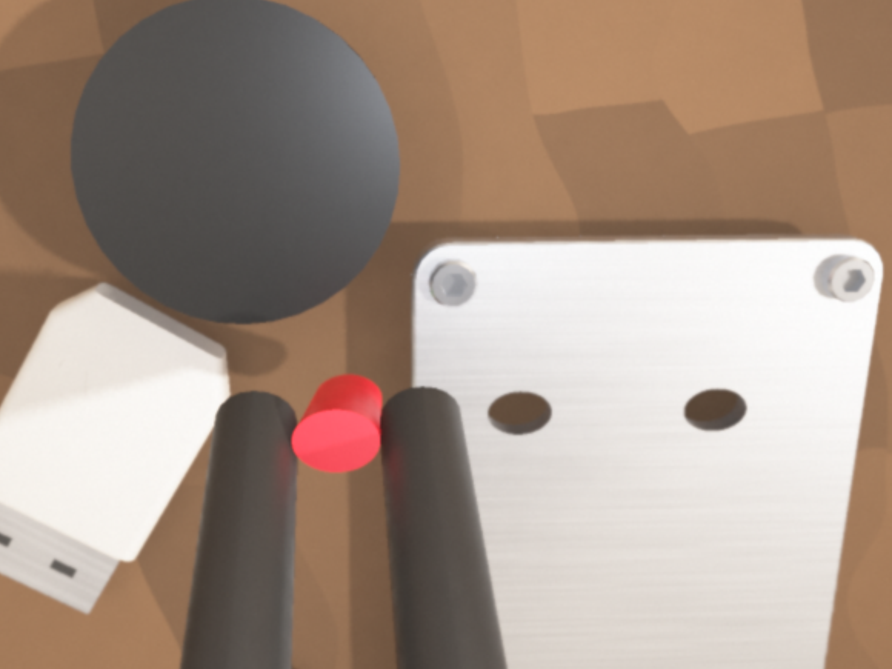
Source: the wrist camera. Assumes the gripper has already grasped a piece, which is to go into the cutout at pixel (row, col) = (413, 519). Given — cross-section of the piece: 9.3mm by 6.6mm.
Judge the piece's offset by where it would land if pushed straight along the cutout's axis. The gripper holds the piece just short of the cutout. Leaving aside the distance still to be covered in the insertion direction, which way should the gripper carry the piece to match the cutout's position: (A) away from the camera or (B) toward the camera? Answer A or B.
A

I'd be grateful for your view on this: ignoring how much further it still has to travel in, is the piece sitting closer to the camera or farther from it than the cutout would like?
closer

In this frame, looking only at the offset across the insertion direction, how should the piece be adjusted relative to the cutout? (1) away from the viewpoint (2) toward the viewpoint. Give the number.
1

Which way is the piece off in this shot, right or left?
It's off to the left.

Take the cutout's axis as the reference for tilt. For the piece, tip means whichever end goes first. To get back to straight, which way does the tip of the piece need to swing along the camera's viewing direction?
Toward the camera

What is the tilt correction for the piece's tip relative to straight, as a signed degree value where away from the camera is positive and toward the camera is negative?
-13°
